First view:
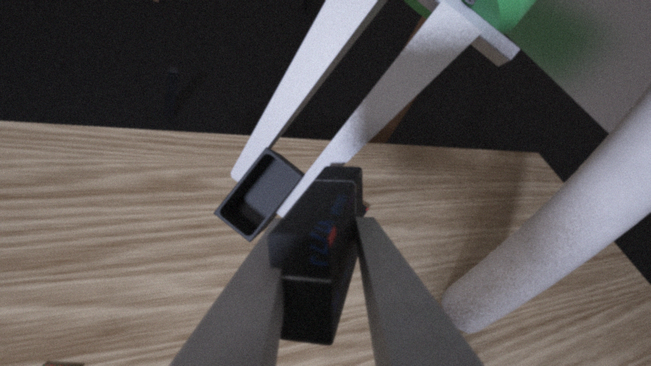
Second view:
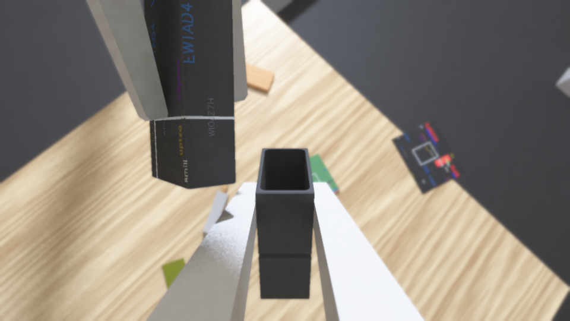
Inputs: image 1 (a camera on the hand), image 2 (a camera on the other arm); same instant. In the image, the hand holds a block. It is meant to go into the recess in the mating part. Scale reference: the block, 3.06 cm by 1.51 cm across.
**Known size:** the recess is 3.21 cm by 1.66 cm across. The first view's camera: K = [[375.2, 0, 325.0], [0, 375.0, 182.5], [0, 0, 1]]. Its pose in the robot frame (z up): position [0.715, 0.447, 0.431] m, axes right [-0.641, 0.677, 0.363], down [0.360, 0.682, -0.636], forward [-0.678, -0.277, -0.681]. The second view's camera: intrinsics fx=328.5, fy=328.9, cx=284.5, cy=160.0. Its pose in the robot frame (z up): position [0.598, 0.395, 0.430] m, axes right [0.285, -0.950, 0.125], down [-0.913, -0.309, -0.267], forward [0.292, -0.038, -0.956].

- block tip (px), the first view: x=343, y=203
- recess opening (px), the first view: x=257, y=194
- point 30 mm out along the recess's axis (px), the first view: x=241, y=199
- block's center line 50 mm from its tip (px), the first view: x=311, y=270
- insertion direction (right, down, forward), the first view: [0.00, -0.02, 1.00]
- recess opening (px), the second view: x=285, y=167
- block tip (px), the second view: x=191, y=180
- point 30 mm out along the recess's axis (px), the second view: x=285, y=86
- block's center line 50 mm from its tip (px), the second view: x=185, y=11
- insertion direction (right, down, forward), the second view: [0.00, 0.89, 0.45]
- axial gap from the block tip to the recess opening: 5.8 mm
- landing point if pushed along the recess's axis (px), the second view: x=193, y=195
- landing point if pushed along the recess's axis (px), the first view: x=343, y=202
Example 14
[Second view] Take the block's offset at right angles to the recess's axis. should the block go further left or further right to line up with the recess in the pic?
further right
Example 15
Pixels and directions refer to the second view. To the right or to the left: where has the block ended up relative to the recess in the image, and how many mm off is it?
To the left, 31.5 mm
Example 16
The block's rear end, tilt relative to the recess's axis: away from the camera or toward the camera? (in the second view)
away
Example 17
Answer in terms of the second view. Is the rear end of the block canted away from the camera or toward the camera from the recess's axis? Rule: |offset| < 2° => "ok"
away
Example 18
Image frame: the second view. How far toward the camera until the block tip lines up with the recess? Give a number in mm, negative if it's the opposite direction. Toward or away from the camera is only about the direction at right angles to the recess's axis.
-14.7
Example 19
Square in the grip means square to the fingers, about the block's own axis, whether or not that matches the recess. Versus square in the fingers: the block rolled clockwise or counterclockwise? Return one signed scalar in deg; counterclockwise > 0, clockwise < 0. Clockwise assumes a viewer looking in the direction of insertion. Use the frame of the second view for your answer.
1.9
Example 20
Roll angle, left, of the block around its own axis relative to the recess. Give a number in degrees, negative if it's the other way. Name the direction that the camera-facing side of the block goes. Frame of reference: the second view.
-39.3
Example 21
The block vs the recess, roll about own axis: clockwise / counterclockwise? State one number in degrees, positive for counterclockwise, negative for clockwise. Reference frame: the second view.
39.3
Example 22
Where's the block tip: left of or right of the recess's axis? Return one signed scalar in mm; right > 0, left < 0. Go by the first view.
34.6
